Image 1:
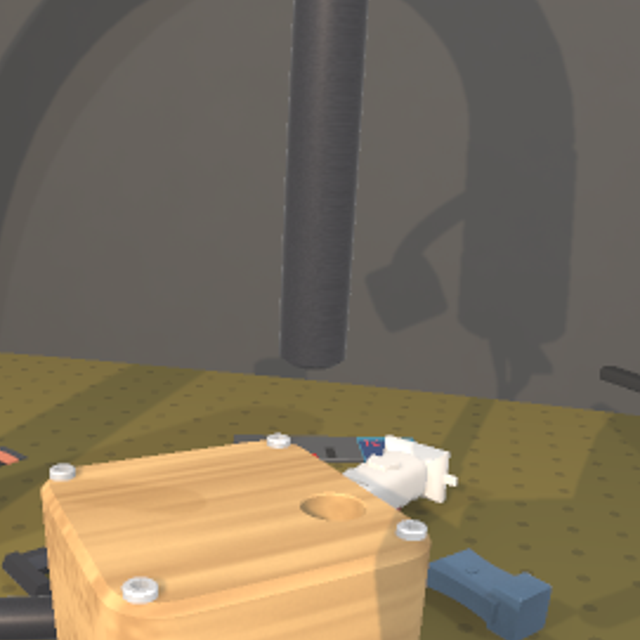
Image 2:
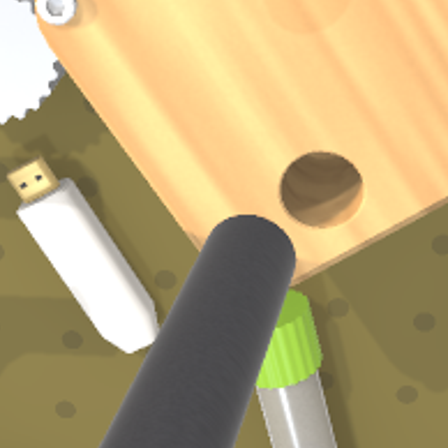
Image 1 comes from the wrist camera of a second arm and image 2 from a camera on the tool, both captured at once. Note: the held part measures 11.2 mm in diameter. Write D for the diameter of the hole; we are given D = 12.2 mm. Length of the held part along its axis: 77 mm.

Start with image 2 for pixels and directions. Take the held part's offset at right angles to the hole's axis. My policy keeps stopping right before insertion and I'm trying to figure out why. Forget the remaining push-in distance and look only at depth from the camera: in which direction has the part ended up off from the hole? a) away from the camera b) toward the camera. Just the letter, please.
b

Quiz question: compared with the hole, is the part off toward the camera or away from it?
Toward it

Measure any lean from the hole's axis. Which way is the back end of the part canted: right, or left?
It's canted left.

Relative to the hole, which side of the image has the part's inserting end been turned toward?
Right

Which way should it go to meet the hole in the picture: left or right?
Right

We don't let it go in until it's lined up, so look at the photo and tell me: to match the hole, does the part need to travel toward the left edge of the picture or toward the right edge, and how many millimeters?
Toward the right edge, 8.5 mm
